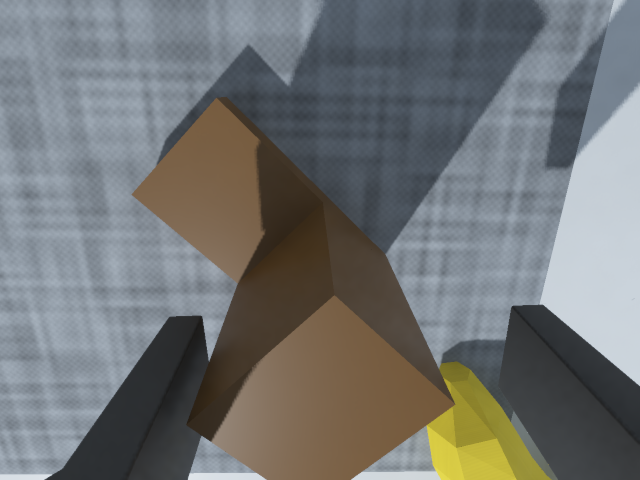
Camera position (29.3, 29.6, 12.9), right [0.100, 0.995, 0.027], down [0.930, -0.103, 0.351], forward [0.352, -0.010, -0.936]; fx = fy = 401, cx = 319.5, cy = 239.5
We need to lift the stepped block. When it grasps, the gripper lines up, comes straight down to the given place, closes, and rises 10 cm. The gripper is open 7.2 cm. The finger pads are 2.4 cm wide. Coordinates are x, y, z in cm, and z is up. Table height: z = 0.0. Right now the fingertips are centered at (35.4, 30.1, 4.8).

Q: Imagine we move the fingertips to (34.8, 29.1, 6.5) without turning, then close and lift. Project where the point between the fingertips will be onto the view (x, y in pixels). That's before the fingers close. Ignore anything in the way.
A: (317, 387)

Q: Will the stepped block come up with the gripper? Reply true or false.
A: true
